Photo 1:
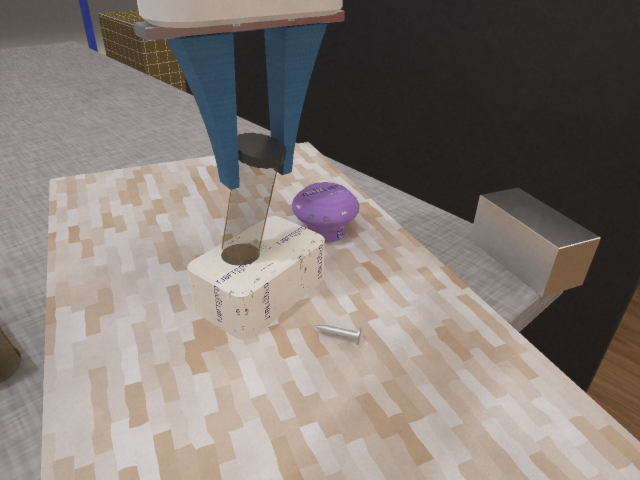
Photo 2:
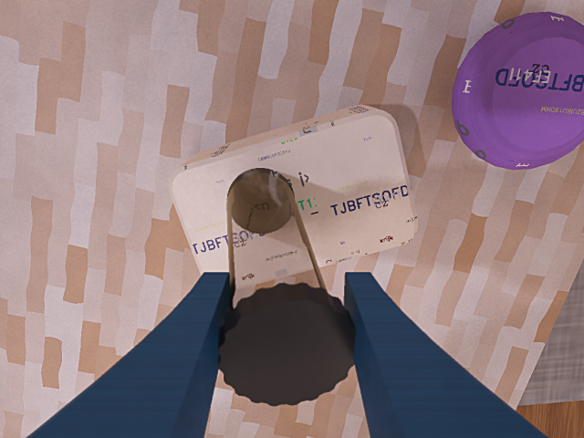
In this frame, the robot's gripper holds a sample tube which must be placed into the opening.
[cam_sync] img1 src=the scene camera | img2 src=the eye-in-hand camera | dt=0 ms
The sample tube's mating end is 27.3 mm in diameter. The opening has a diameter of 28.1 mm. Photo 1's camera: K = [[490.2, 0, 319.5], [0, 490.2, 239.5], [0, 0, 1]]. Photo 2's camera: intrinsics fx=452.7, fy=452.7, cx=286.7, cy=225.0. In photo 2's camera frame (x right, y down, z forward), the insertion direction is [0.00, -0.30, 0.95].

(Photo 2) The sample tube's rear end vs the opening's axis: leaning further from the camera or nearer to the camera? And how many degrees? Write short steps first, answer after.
Leading end at [260, 204]
50 mm back along its center line: [274, 274]
If it were straight, that would be at [251, 247]
The difference has a component of 23.0 px further from the camera
At about 3.09 px/mm, that's 23.0 / 3.09 = 7.4 mm
Its rear end leans asin(7.4 / 50) = 9° that way, so its leading end points nearer to the camera
So: 9° further

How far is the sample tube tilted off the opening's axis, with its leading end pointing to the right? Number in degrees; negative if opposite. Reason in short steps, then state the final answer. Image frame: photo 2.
Leading end at [260, 204]
50 mm back along its center line: [274, 274]
If it were straight, that would be at [251, 247]
The difference has a component of 28.5 px to the right
At about 3.33 px/mm, that's 28.5 / 3.33 = 8.6 mm
Its rear end leans asin(8.6 / 50) = 10° that way, so its leading end points to the left
So: -10

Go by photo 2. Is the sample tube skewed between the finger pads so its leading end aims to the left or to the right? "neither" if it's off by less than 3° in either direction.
left
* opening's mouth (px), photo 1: [240, 254]
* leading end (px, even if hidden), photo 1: [240, 249]
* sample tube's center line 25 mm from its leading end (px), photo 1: [245, 222]
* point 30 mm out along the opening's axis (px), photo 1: [238, 218]
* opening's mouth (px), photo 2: [261, 201]
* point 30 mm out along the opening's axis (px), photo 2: [256, 223]
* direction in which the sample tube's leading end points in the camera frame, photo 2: [-0.13, -0.47, 0.87]
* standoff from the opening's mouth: 4.0 mm
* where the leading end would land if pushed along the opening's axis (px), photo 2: [261, 201]
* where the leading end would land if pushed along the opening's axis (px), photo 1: [240, 254]
